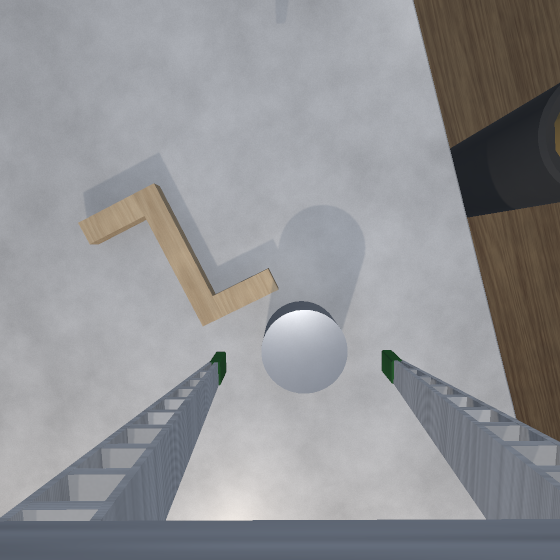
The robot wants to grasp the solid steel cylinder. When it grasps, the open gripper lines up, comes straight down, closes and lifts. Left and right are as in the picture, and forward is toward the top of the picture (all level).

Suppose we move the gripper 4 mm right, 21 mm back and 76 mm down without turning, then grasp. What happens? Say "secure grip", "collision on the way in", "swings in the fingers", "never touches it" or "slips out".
secure grip

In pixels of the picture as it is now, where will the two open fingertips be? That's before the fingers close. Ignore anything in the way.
(249, 351) and (354, 350)

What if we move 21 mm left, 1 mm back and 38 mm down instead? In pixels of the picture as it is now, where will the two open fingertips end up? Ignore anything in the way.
(205, 342) and (330, 341)

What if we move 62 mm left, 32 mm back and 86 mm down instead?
(171, 360) and (270, 359)

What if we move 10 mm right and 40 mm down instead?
(253, 339) and (377, 338)

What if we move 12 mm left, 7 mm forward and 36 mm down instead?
(217, 331) and (344, 329)
